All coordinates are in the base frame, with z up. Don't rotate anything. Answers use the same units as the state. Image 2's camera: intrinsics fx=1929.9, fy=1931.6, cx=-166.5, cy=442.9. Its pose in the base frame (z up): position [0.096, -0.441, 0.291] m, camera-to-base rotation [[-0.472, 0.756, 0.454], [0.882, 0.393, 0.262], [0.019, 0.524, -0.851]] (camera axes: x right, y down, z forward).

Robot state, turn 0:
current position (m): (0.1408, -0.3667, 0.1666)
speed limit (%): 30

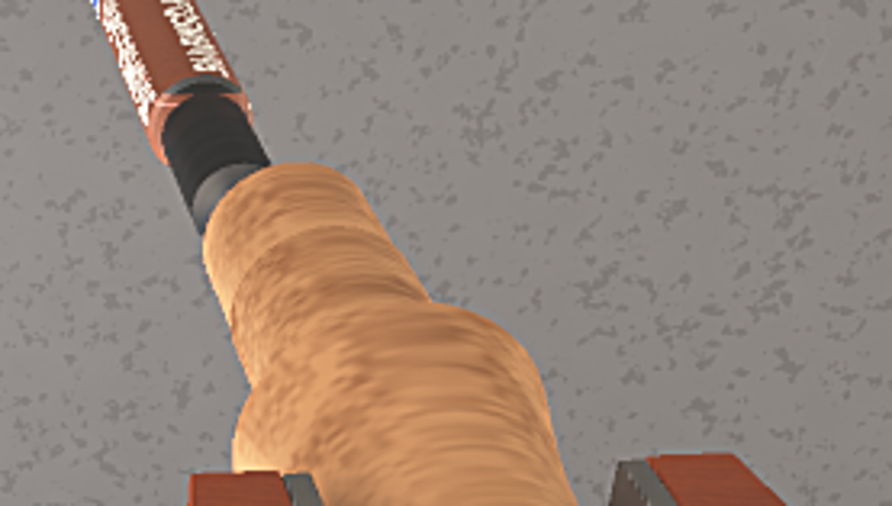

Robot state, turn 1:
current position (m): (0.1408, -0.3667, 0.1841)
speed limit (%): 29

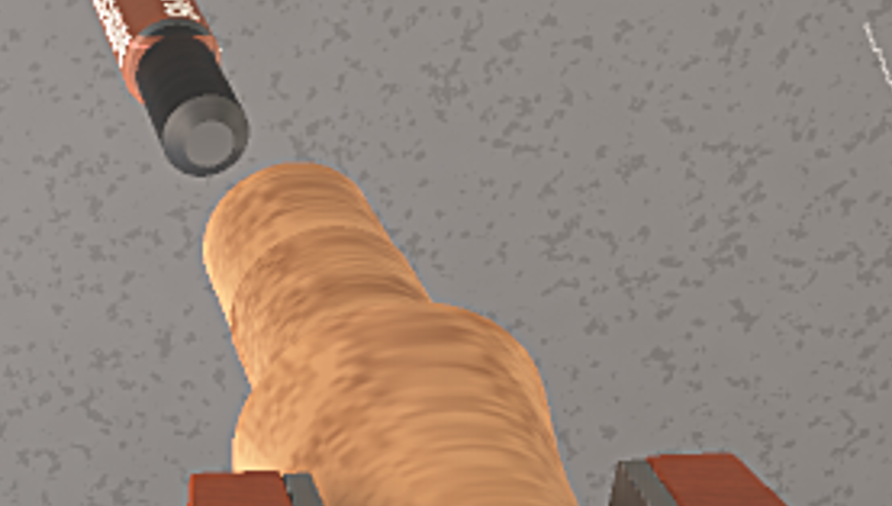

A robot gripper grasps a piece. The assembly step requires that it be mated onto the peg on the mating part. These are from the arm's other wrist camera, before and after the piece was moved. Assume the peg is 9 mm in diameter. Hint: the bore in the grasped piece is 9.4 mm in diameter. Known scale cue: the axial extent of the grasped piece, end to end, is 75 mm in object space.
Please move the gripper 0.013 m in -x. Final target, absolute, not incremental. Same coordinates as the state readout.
(0.1278, -0.3667, 0.1841)
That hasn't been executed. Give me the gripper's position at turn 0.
(0.1408, -0.3667, 0.1666)
